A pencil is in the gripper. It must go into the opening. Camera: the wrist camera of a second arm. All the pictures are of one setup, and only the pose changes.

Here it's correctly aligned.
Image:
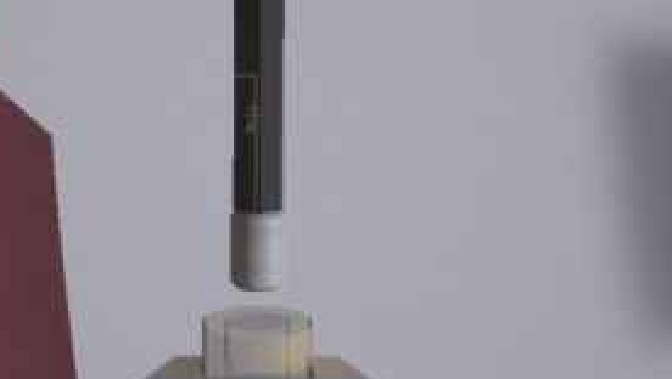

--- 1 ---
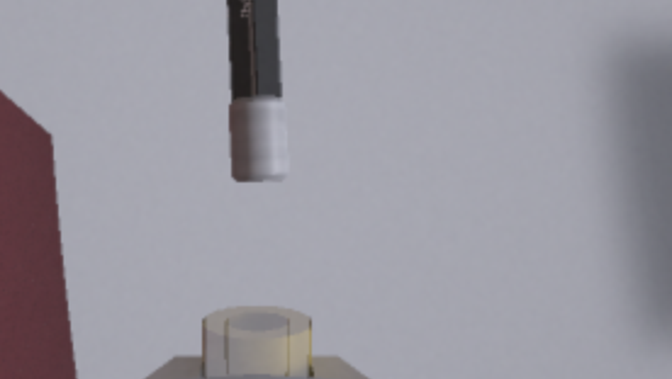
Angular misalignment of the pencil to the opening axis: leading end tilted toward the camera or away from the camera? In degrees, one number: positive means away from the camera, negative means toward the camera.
-8
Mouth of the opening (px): [257, 321]
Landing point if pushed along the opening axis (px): [259, 328]

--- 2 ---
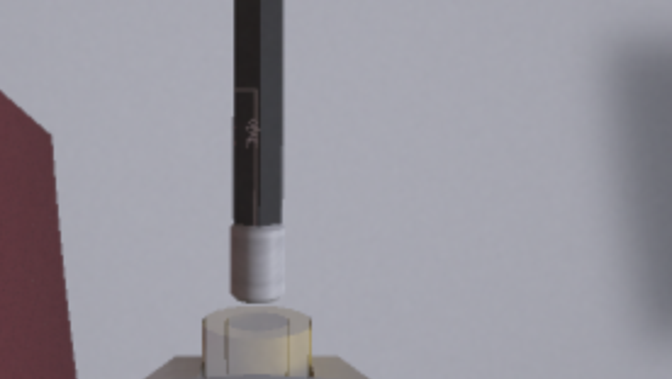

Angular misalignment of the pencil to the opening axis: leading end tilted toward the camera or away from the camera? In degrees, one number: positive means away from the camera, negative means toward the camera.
0
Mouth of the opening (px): [257, 321]
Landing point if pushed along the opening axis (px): [257, 320]

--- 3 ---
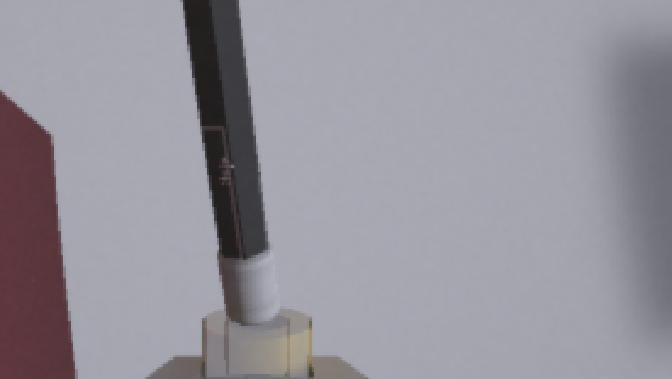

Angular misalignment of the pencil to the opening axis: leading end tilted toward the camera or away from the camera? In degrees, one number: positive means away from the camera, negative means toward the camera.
16
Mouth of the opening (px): [257, 321]
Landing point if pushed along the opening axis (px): [253, 320]

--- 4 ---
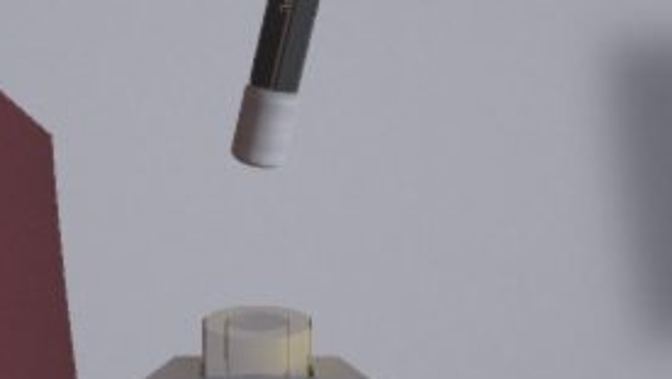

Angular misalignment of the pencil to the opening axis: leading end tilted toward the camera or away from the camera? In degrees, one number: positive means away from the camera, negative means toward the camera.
9
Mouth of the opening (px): [257, 321]
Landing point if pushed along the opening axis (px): [254, 313]

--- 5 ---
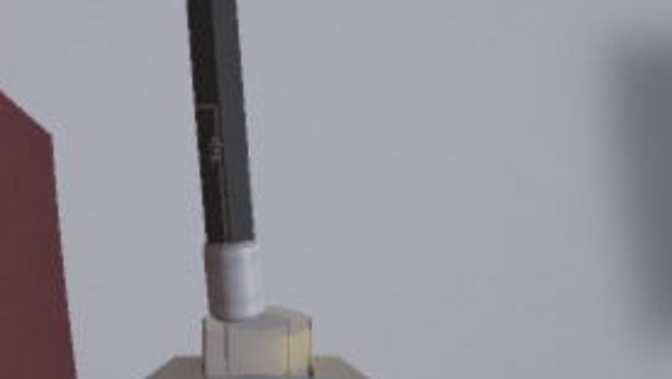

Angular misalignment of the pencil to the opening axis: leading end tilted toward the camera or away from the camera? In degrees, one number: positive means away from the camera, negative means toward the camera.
0
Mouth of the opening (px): [257, 321]
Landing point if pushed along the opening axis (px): [237, 325]

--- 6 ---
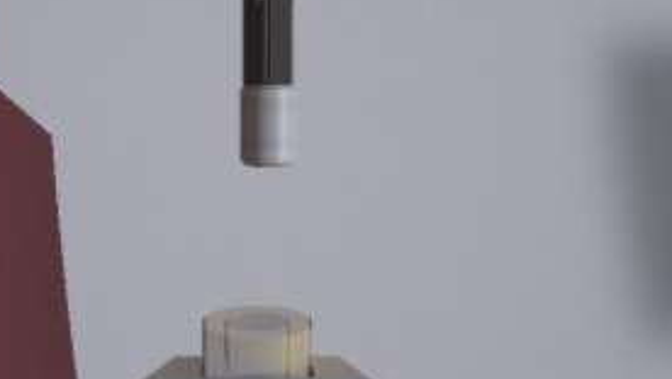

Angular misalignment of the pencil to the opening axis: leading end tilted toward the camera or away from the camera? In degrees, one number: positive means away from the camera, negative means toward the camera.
0
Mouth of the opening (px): [257, 321]
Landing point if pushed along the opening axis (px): [266, 321]
